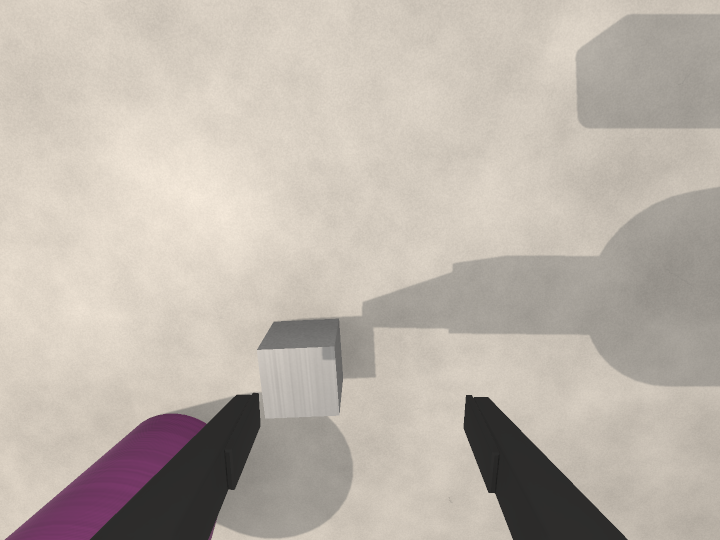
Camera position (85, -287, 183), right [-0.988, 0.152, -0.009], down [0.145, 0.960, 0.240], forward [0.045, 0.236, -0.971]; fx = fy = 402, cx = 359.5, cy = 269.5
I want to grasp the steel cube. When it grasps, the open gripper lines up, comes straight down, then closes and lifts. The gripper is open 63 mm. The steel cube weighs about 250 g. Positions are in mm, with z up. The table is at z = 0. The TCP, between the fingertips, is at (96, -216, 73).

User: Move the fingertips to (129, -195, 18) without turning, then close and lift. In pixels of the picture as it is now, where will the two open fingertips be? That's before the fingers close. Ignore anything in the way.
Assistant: (229, 390) and (367, 391)

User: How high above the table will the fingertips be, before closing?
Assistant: 18 mm

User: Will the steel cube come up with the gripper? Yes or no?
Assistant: Yes
